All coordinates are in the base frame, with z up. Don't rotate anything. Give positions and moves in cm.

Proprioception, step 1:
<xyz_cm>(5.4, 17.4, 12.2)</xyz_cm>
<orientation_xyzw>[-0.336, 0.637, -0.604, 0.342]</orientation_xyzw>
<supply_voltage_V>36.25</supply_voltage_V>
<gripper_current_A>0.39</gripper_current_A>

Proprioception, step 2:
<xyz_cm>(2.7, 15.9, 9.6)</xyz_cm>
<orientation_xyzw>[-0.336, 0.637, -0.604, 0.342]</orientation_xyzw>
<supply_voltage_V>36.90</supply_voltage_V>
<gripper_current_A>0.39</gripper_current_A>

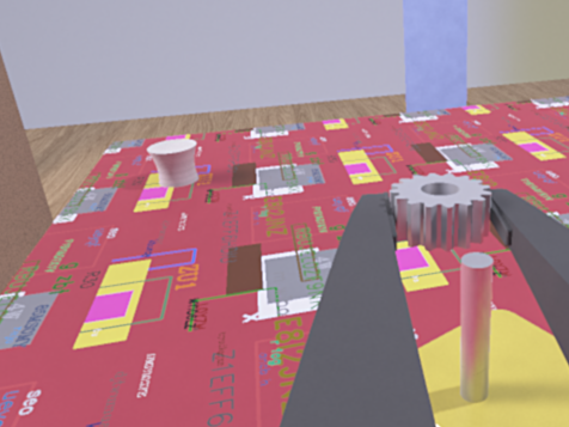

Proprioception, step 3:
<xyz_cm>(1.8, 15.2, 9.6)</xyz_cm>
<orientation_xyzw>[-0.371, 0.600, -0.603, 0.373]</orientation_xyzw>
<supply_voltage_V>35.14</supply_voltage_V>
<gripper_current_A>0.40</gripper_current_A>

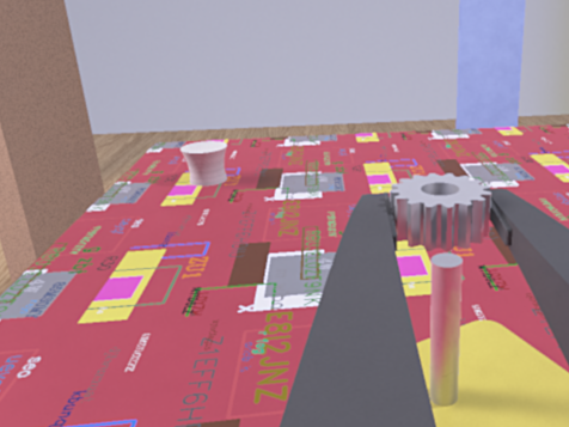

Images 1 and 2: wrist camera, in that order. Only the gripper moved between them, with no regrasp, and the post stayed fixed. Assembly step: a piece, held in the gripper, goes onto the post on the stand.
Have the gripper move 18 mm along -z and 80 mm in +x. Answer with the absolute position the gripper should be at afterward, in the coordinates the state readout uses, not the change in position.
(9.8, 15.2, 7.8)
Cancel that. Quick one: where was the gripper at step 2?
(2.7, 15.9, 9.6)
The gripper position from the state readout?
(1.8, 15.2, 9.6)
